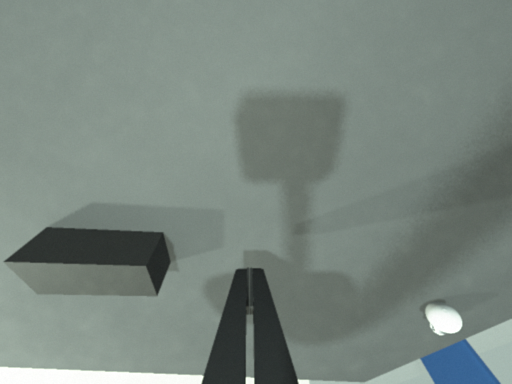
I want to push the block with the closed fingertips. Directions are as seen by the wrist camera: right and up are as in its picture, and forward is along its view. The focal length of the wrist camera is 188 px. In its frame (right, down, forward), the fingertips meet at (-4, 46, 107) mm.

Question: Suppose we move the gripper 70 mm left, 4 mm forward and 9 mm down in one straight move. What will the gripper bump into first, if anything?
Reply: The block
